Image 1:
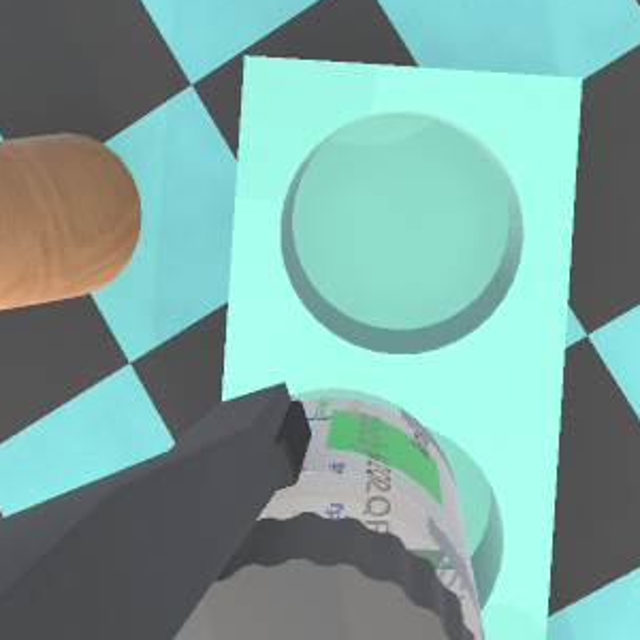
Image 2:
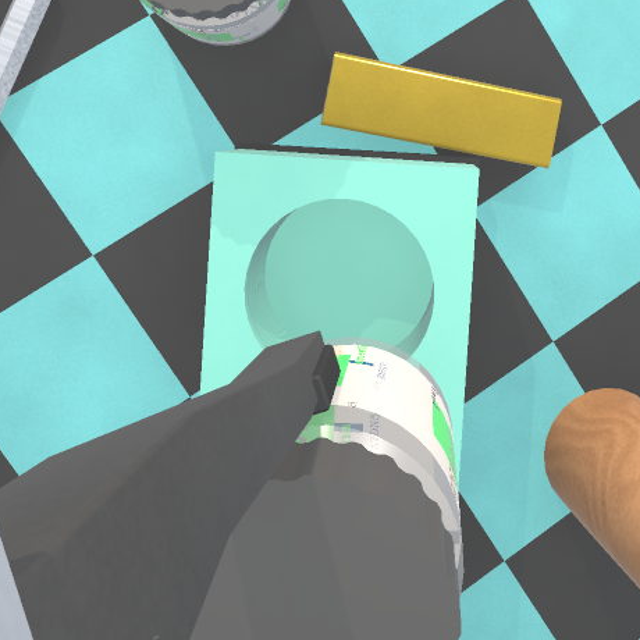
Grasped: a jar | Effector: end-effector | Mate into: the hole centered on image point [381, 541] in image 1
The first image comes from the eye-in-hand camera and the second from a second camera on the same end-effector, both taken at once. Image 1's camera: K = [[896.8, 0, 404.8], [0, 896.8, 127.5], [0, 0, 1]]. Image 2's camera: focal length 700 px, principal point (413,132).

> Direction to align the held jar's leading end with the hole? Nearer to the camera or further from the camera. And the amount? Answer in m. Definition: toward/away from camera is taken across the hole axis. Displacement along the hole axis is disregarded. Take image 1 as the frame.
Further, 0.022 m
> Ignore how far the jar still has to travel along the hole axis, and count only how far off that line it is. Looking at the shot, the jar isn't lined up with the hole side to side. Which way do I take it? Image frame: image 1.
Right
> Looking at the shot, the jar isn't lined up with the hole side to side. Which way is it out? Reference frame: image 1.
Left
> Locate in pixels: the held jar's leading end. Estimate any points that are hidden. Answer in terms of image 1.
(334,510)
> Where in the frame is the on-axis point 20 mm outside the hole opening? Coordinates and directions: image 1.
(380,586)
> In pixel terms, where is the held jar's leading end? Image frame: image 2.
(354,431)
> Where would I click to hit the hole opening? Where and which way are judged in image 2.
(339,293)
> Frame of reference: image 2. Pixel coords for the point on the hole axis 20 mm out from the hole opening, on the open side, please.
(329,312)
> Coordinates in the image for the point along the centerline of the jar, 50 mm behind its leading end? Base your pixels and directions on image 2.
(322,567)
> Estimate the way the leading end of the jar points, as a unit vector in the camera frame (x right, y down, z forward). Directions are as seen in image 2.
[0.02, -0.01, 1.00]
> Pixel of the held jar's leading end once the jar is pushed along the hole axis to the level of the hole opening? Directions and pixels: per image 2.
(368,374)
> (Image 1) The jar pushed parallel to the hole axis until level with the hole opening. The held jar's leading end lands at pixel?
(344,438)
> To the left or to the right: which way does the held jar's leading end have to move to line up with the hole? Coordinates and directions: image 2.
Left
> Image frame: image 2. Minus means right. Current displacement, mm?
-15 mm
